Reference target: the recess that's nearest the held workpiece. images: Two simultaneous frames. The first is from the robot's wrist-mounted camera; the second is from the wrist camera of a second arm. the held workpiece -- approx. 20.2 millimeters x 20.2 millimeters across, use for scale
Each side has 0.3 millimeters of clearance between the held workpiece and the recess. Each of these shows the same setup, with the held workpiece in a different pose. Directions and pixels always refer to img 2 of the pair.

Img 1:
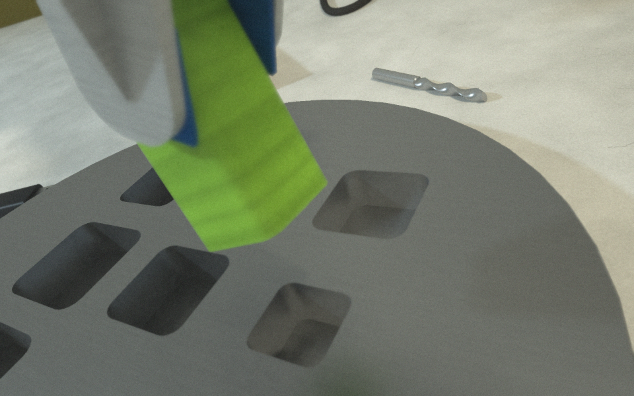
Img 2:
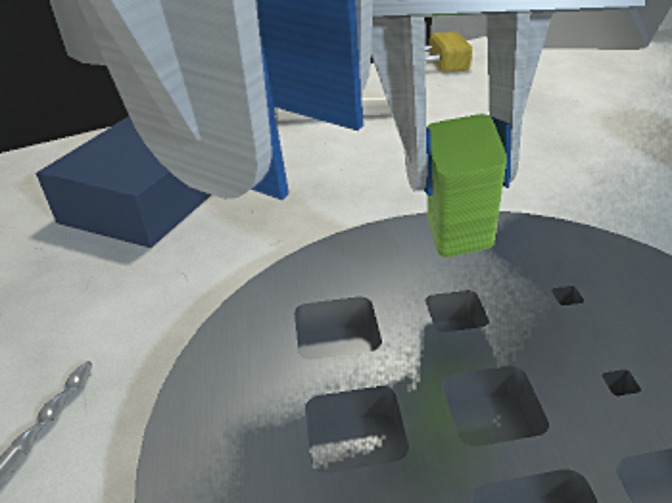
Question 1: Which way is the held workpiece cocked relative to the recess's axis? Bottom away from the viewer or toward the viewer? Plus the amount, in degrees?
Away, 21°
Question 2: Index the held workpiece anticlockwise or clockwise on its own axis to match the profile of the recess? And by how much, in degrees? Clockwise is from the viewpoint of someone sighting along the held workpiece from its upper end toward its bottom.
0°
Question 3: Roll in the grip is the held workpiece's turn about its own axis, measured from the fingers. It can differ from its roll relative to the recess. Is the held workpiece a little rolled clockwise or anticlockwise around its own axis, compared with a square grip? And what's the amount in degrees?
Anticlockwise, 1°

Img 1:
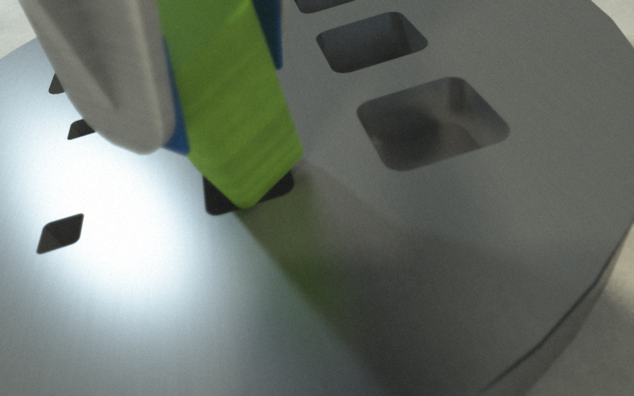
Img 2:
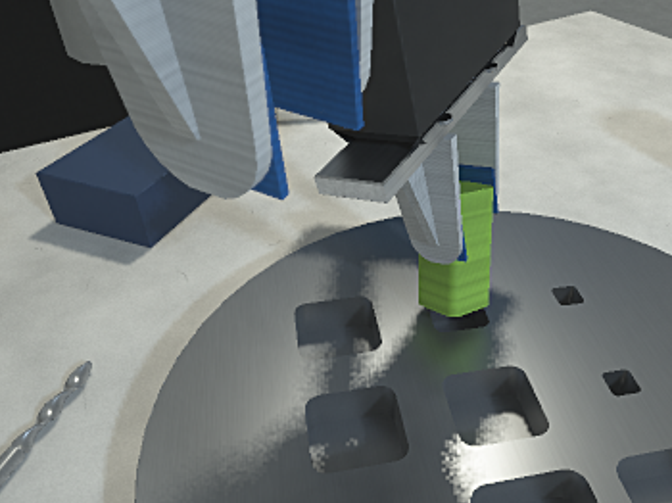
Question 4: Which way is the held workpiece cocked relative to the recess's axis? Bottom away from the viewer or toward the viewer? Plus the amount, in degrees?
Toward, 20°
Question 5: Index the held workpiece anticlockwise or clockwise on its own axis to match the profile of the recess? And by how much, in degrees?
Clockwise, 29°
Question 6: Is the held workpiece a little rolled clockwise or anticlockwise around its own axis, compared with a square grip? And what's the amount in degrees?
Clockwise, 19°

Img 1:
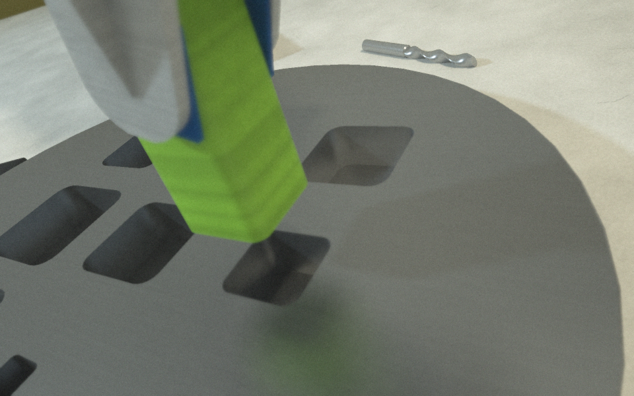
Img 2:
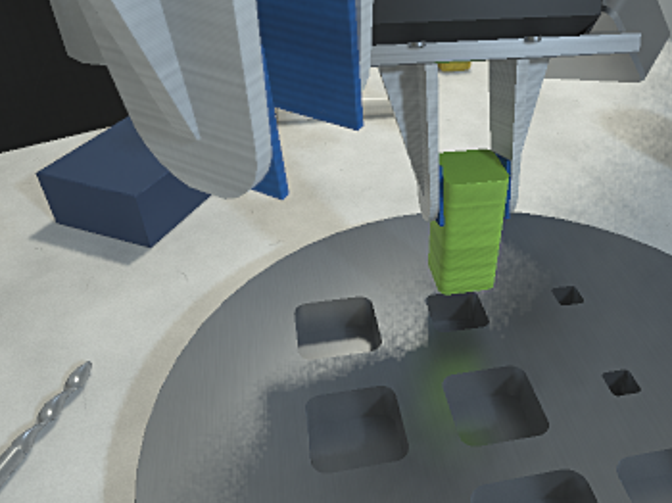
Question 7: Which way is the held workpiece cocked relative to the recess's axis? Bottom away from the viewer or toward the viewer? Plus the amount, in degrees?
0°
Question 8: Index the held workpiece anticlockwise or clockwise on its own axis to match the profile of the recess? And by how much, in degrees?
0°
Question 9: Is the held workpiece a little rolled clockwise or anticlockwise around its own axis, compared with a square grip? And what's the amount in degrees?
0°

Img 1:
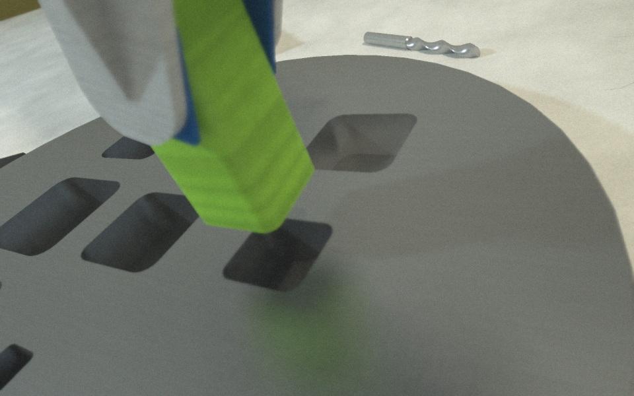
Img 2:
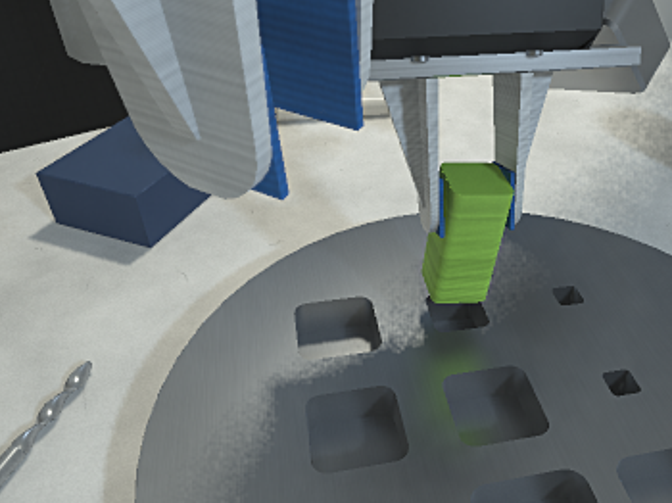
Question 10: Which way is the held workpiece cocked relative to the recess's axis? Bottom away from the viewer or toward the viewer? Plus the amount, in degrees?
Toward, 2°
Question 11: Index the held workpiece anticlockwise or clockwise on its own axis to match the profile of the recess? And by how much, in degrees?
0°
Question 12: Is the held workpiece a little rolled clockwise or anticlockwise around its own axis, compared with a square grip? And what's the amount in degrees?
0°

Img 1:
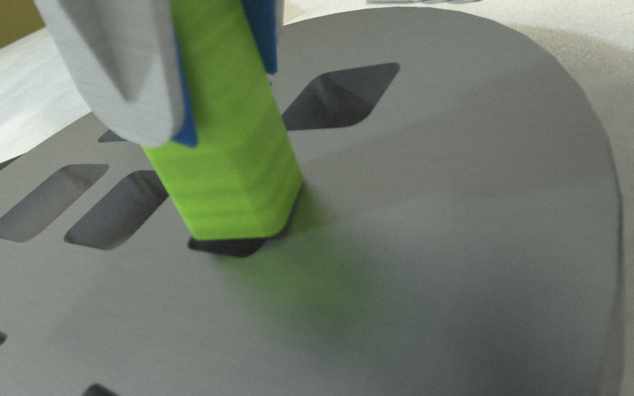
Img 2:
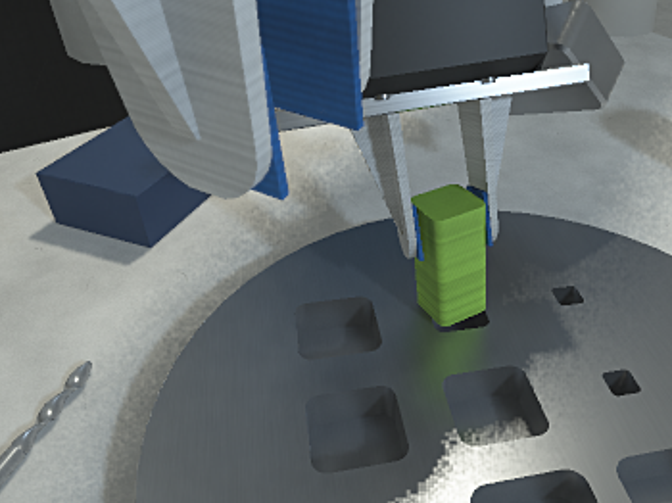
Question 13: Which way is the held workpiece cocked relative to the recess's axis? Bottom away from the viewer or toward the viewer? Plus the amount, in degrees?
Toward, 4°
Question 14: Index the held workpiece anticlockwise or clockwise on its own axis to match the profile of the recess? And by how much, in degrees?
Clockwise, 17°
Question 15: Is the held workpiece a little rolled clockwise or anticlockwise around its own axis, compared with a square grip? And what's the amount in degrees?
Anticlockwise, 14°
